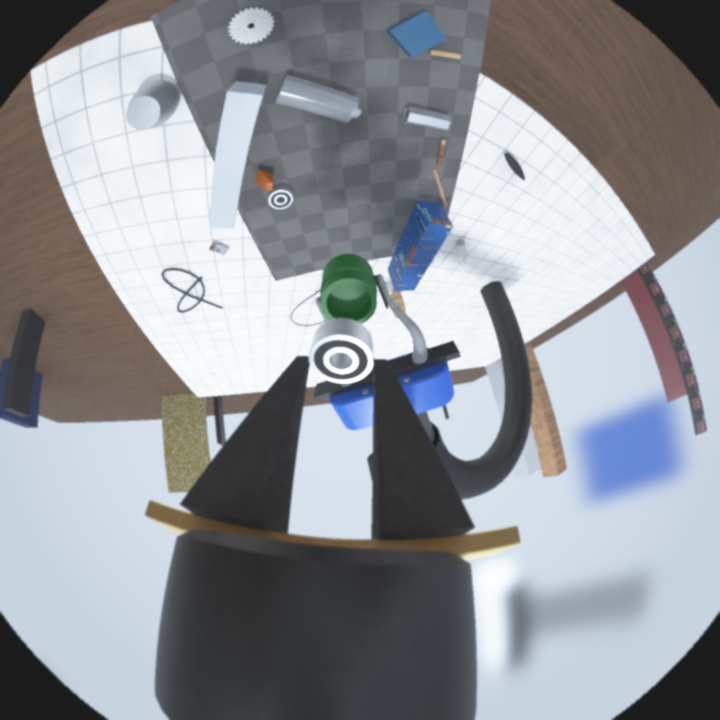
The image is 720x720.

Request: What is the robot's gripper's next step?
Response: Swing the held bearing's tail end 4 degrees right, pivoting on its leading end. Shift the held bearing 3.6 mm right and 10.5 mm to the far side. Then guide it straight in.
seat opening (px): (348, 304)
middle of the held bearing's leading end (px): (342, 343)
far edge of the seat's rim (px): (349, 322)
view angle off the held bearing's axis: 39 degrees
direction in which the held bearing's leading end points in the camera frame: [0.02, -0.67, 0.74]
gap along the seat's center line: 52.6 mm
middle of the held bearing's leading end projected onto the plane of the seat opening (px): (343, 289)
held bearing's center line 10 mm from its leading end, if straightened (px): (342, 358)
